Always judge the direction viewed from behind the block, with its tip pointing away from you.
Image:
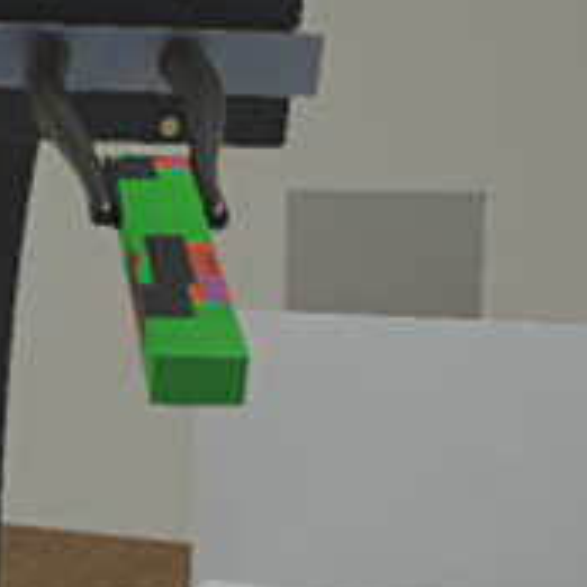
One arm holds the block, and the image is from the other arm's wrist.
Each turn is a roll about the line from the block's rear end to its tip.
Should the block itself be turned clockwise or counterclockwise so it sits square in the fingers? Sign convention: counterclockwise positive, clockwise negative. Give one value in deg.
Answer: +1.5
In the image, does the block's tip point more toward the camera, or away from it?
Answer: Toward
